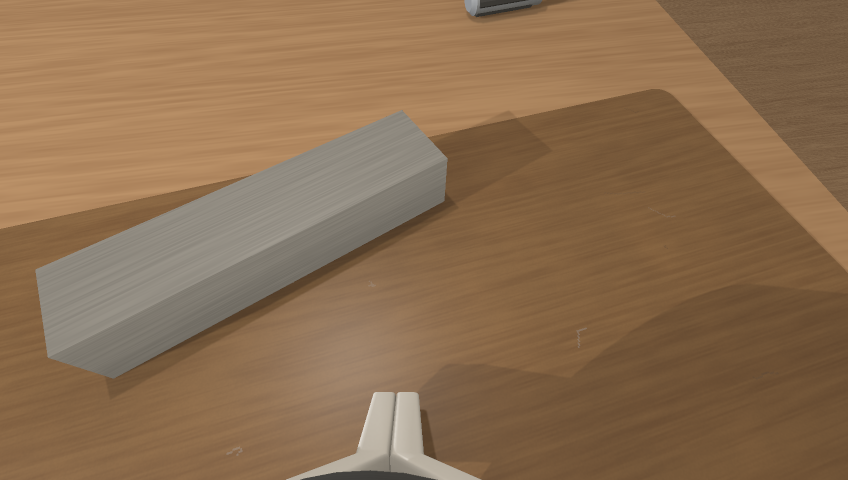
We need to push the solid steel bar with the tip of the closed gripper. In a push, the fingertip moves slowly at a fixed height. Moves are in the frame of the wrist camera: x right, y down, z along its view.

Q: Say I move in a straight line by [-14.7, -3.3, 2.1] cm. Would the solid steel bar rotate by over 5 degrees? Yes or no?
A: Yes
